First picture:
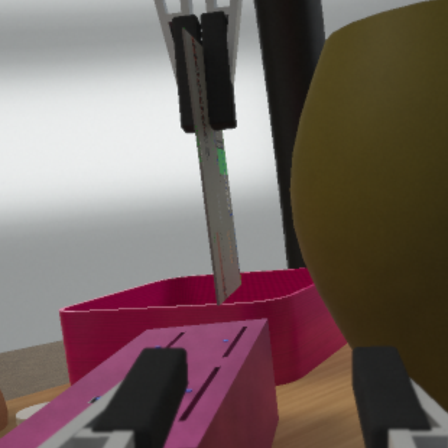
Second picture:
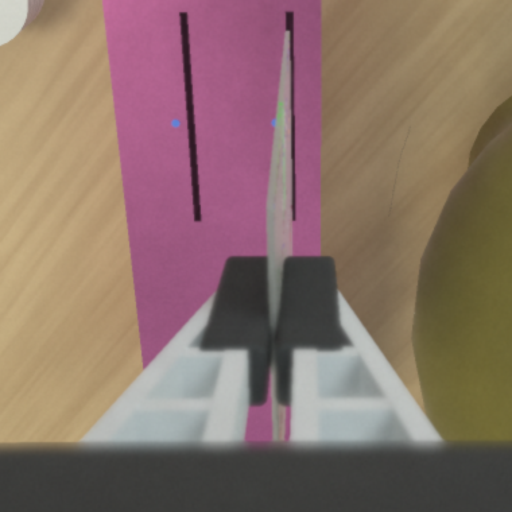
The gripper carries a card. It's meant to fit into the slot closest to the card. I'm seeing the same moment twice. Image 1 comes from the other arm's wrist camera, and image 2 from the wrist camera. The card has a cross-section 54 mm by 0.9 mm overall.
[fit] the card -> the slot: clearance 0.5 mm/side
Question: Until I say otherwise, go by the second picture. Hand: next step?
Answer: It's lined up and straight, so slide it straight in.
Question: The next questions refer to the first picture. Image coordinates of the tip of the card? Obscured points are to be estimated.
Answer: [230, 294]
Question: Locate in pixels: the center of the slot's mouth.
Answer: [236, 340]
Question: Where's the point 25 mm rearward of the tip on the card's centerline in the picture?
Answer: [221, 224]
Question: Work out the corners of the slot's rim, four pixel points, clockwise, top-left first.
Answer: [242, 326], [247, 326], [227, 356], [221, 357]
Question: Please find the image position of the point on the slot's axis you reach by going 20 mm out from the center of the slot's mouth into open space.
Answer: [229, 285]
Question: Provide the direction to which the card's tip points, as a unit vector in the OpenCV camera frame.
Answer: [0.11, 0.98, 0.15]
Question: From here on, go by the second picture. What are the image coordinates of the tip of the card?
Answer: [289, 146]
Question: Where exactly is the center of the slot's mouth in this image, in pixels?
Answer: [290, 122]
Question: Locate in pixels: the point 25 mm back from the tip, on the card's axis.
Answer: [286, 193]
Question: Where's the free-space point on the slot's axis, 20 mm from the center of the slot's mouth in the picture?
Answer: [289, 153]
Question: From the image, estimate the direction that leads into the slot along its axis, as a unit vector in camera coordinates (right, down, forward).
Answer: [0.00, -0.45, 0.89]
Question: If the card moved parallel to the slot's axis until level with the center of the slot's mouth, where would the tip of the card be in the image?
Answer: [290, 120]
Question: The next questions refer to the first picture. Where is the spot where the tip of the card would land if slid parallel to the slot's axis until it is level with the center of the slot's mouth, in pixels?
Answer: [235, 340]
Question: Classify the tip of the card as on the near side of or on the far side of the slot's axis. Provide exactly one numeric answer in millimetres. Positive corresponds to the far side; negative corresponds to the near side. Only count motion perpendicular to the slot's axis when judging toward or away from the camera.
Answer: 0
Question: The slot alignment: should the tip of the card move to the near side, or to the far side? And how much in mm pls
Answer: 0 mm
